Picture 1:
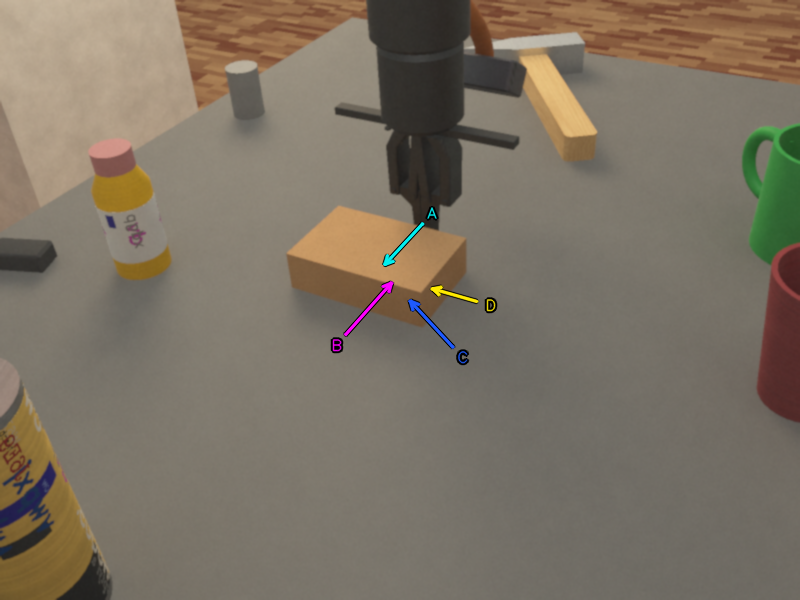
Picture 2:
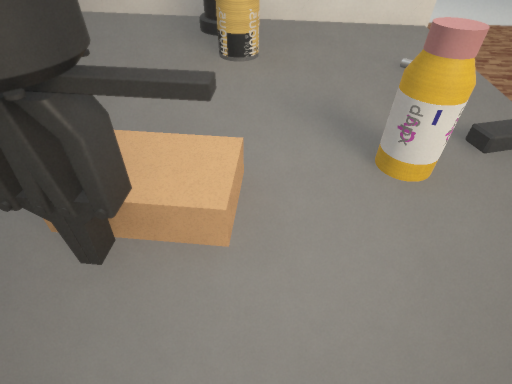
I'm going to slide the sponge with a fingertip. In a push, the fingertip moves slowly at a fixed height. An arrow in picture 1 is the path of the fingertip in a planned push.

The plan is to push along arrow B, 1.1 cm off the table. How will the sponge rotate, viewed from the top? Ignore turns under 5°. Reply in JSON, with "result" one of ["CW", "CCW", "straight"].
{"result": "CCW"}
